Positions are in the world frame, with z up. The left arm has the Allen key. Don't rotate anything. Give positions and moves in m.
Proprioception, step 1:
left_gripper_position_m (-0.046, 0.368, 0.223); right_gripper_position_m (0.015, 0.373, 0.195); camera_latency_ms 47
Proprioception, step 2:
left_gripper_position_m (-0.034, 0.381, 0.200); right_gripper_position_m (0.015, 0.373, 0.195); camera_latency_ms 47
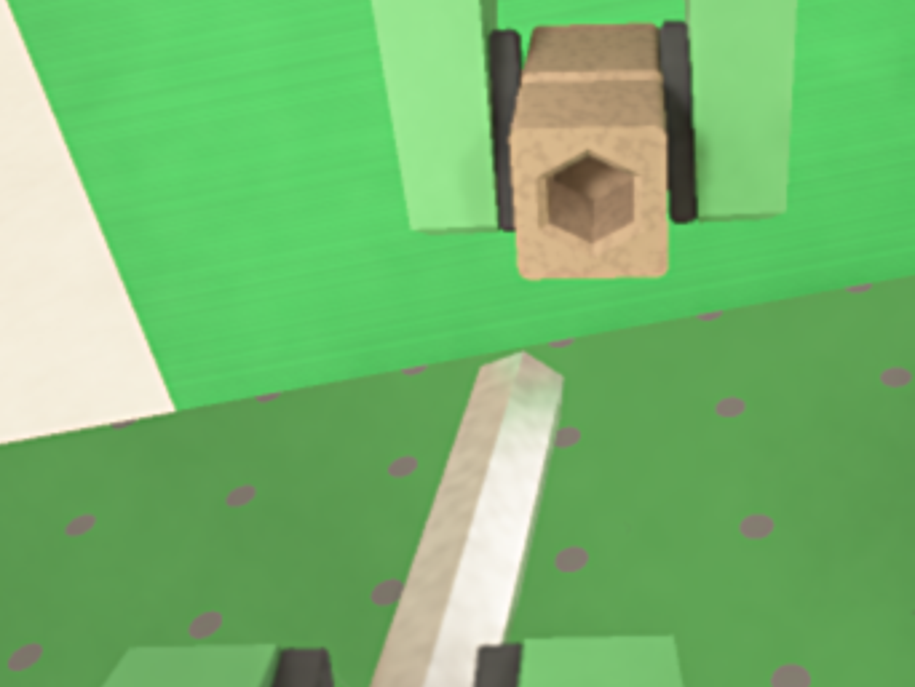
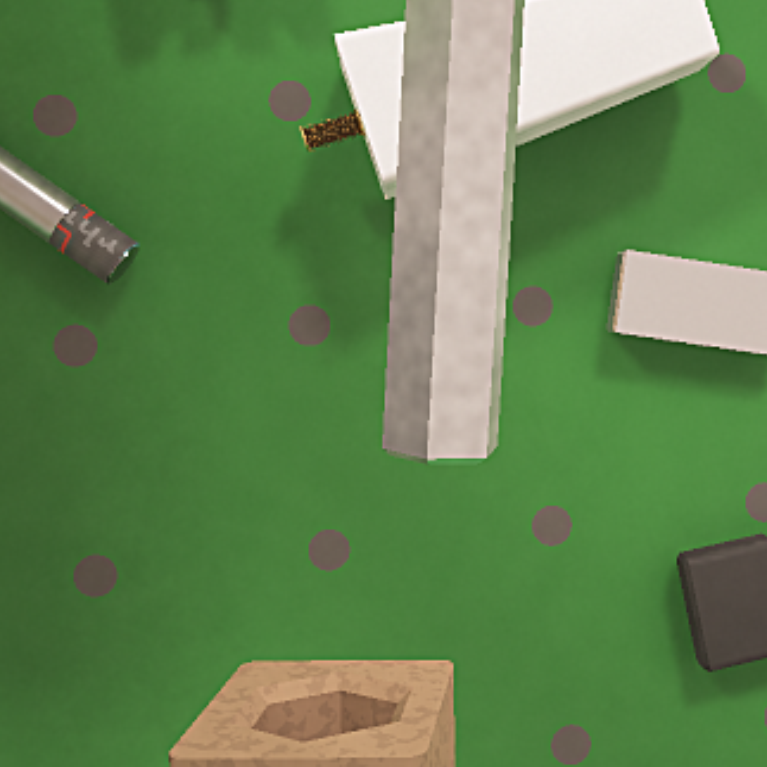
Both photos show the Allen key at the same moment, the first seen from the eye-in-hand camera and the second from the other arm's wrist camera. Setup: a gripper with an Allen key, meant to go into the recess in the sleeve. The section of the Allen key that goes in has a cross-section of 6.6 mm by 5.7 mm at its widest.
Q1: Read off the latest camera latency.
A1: 47 ms
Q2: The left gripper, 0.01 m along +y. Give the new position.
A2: (-0.034, 0.391, 0.200)
